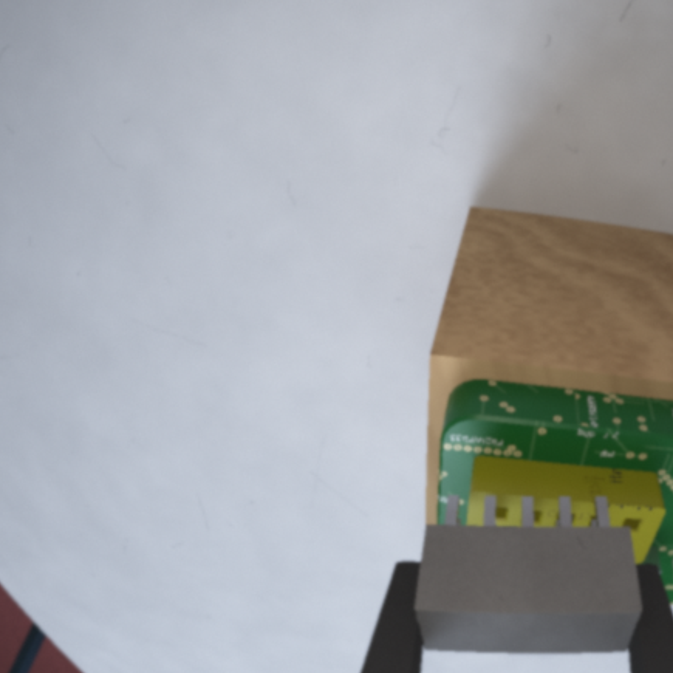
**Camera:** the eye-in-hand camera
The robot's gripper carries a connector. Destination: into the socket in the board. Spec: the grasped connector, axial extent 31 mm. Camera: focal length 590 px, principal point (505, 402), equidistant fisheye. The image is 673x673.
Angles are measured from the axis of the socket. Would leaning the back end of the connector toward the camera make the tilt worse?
No

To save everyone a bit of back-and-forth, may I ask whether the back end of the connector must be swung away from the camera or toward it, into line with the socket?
Toward

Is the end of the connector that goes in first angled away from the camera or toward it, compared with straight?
toward

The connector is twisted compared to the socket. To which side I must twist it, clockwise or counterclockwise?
Clockwise

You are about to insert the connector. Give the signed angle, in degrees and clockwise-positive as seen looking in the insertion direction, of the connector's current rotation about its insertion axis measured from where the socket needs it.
-6°

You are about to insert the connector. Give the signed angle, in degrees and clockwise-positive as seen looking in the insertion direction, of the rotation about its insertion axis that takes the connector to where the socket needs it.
+6°

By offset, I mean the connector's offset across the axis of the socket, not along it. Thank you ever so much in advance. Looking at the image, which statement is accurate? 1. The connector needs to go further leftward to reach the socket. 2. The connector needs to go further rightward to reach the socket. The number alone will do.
2

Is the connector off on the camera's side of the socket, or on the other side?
the camera's side

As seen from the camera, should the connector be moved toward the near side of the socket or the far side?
far

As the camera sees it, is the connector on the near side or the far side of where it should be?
the near side
